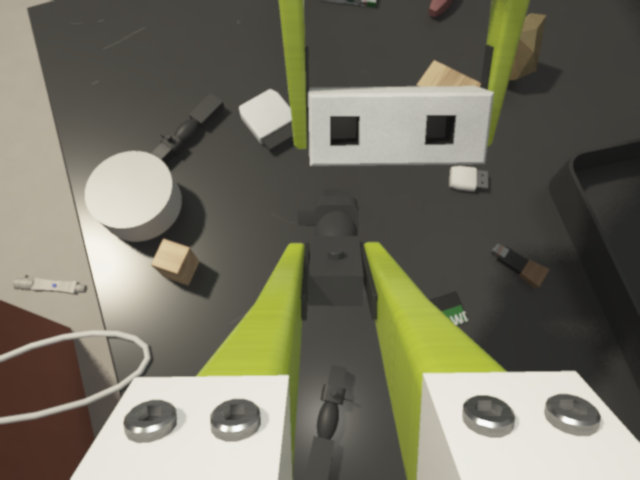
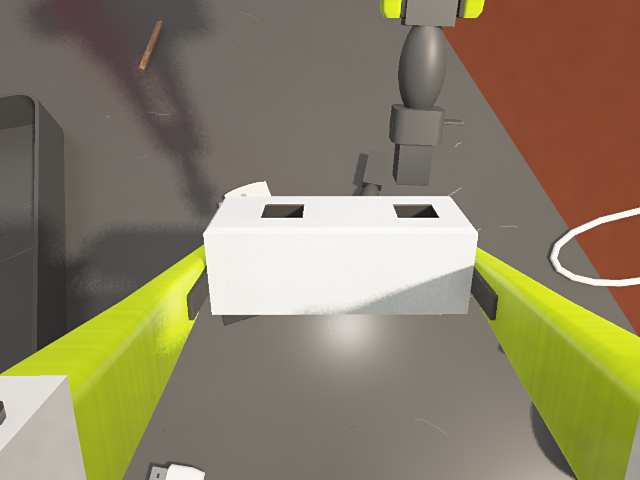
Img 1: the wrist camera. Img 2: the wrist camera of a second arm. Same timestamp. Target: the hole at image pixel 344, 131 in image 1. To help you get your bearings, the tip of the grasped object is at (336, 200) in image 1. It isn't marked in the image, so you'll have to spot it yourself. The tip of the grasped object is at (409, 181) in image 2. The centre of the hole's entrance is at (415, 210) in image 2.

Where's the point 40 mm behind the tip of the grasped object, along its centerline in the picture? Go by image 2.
(425, 38)
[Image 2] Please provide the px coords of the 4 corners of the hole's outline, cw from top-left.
(393, 204), (430, 204), (438, 217), (398, 217)
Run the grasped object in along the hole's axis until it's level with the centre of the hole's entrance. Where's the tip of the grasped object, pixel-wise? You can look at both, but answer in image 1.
(336, 200)
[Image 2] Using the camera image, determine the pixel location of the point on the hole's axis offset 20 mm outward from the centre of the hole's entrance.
(421, 131)
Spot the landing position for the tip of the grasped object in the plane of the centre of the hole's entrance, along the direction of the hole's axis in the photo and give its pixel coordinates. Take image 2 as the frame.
(409, 182)
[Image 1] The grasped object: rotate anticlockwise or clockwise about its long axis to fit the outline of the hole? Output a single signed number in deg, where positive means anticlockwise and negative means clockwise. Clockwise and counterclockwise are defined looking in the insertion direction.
0
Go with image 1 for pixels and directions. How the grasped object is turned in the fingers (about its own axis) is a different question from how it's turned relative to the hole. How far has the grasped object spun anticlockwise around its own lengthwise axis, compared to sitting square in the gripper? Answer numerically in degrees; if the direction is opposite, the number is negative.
0
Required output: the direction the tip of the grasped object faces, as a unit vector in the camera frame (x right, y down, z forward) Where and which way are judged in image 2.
[-0.04, 0.92, 0.39]
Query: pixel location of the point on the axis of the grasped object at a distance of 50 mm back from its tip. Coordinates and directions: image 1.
(335, 258)
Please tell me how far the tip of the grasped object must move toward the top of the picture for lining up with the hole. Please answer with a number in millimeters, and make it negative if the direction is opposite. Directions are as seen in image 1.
+26
